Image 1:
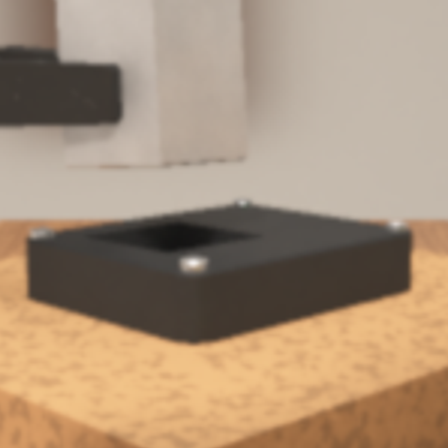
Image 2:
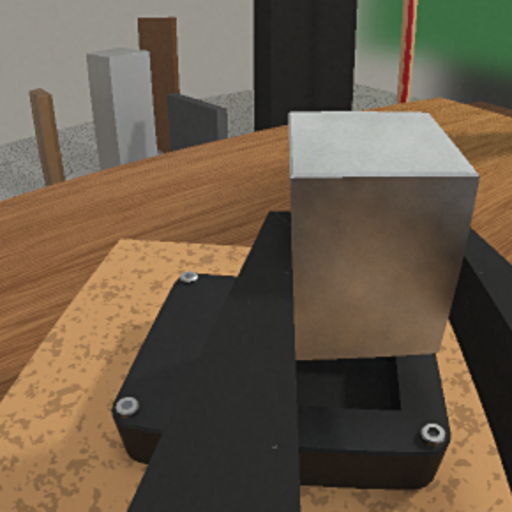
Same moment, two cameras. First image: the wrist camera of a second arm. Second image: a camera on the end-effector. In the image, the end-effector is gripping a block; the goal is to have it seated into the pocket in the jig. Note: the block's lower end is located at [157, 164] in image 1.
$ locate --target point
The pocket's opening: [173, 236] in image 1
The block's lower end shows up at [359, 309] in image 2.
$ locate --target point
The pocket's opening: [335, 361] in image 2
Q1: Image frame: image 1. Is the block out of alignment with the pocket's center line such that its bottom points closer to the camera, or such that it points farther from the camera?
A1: closer
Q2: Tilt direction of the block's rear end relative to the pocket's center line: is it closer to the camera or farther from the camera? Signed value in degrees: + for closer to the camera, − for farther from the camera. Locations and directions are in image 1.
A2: -4
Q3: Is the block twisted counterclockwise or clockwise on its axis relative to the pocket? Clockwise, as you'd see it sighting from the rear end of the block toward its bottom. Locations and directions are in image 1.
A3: counterclockwise
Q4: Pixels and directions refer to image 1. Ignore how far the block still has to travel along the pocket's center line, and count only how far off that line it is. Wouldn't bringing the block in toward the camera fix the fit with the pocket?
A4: No
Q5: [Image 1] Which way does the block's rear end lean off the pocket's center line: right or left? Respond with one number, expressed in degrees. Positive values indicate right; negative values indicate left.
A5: -2
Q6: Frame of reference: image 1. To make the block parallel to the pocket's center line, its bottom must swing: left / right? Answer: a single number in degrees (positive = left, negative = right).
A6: 2
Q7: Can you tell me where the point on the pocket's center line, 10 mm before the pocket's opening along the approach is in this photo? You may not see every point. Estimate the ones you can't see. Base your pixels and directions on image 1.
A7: [173, 199]
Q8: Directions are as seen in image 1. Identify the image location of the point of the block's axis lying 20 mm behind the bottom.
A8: [153, 89]
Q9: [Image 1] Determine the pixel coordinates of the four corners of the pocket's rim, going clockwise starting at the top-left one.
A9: [81, 236], [178, 221], [265, 236], [167, 253]
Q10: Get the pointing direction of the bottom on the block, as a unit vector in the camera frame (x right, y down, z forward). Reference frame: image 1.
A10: [0.05, 0.98, 0.18]
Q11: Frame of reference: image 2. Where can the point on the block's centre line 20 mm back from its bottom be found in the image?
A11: [364, 246]
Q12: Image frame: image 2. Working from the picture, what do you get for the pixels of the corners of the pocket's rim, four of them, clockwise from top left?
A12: [281, 318], [392, 325], [401, 410], [266, 402]
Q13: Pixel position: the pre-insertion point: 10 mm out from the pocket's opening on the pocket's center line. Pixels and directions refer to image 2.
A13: [338, 335]
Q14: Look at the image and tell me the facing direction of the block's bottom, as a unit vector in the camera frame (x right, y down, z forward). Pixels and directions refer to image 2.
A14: [0.02, 0.83, 0.56]
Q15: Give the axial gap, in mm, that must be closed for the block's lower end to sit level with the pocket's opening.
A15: 20.0 mm
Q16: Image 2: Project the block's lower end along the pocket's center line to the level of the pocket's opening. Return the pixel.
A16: [352, 364]
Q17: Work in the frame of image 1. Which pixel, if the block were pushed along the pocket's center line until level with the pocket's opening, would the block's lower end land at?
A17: [158, 237]
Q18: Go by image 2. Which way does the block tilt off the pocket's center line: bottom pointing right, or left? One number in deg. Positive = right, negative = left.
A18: 1
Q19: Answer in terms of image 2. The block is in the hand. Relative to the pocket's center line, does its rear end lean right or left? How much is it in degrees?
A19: 1° left
